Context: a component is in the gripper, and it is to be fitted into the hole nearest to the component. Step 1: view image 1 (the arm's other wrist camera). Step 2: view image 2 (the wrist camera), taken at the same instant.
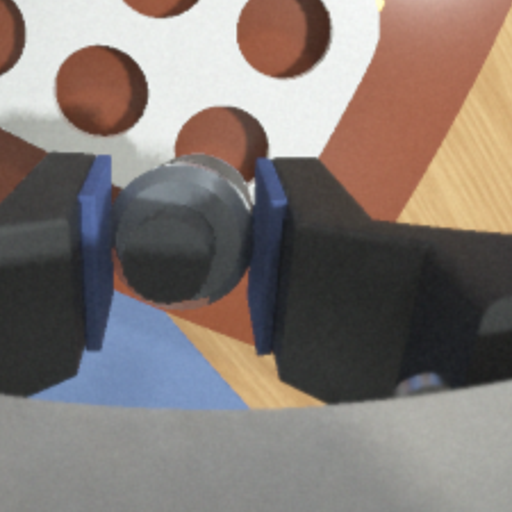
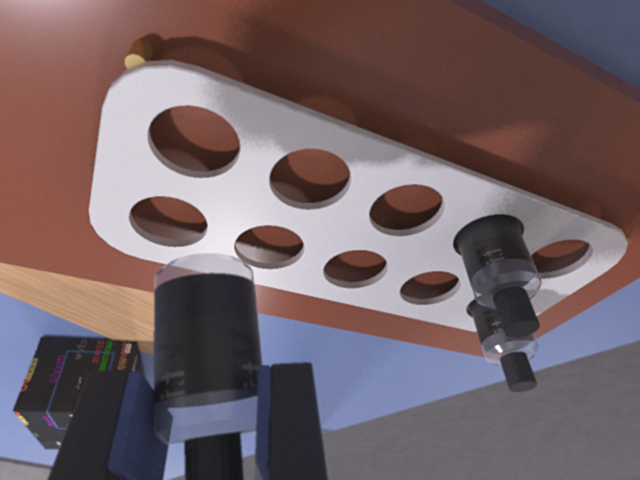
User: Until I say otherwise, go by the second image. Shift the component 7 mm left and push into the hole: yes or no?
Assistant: No. Tilt the component's tail end 10° left and 13° closer to the camera, pivoting on its leading end. Then make that move, and slide it straight in.
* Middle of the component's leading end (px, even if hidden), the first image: (197, 207)
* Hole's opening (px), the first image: (222, 151)
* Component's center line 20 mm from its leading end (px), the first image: (187, 224)
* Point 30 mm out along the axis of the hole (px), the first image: (229, 197)
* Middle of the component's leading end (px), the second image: (204, 268)
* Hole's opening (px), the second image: (194, 144)
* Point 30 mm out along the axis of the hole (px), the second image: (177, 227)
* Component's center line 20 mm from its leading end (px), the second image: (209, 361)
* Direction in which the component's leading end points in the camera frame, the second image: [-0.15, -0.90, 0.40]
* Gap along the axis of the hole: 40 mm
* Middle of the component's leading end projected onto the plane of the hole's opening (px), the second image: (221, 150)
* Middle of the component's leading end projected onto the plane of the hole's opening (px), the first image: (195, 143)
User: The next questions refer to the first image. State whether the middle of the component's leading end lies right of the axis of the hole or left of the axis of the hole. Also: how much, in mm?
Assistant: 7 mm left
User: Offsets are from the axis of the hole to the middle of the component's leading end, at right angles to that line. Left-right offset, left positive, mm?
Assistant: 7 mm
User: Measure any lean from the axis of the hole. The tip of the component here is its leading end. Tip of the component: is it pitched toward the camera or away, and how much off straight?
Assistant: Away, 16°
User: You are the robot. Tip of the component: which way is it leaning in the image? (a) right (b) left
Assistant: a
